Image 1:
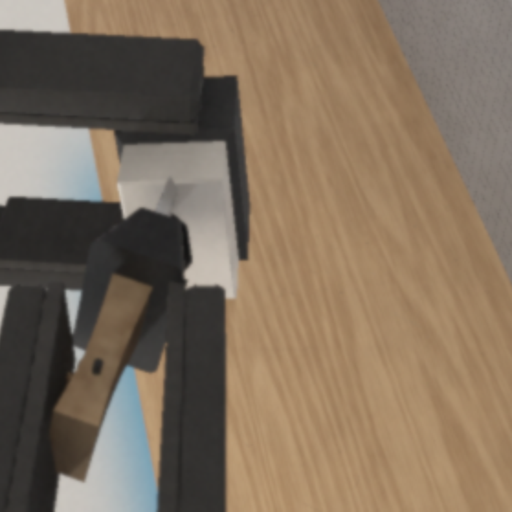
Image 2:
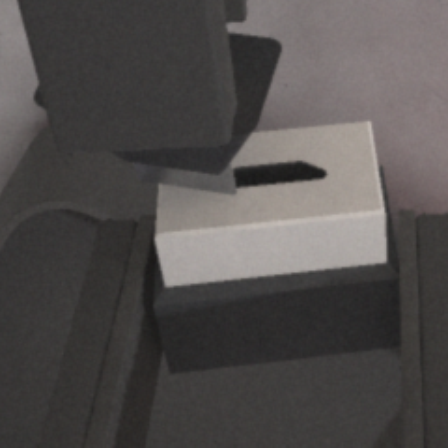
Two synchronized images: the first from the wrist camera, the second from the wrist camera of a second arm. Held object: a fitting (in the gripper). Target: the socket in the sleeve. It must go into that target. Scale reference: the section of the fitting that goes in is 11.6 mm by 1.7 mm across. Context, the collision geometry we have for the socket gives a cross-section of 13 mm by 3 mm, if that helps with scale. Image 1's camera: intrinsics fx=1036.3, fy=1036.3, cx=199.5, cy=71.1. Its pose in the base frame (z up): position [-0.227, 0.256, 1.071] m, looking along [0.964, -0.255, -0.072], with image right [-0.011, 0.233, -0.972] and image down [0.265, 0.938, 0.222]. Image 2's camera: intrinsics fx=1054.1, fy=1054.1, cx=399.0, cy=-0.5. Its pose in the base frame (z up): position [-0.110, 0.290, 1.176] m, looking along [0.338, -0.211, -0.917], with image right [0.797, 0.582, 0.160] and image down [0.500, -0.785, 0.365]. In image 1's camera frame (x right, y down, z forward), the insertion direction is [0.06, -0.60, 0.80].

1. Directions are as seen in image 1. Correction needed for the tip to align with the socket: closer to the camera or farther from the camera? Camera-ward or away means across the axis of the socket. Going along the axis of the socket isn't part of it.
farther
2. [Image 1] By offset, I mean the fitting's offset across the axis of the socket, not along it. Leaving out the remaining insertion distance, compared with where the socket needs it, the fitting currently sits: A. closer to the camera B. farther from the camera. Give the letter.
A
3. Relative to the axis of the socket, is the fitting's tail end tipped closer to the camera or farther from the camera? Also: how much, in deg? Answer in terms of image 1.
farther, 1 degree
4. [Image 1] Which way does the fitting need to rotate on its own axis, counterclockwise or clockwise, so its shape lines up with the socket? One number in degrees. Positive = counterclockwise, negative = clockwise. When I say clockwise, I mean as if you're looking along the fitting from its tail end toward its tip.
17
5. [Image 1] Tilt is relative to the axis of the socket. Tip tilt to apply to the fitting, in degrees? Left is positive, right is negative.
+11°
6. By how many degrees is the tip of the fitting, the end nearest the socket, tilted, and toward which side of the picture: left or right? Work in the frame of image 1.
11° to the right
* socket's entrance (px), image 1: (179, 244)
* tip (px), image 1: (168, 203)
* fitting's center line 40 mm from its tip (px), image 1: (72, 441)
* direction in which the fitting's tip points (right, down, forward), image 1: [0.25, -0.58, 0.77]
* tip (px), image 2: (190, 182)
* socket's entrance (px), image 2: (268, 174)
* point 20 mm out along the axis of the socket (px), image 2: (252, 39)
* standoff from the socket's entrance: 0.5 mm
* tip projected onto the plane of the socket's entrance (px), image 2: (191, 185)
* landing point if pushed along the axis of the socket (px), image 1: (168, 201)
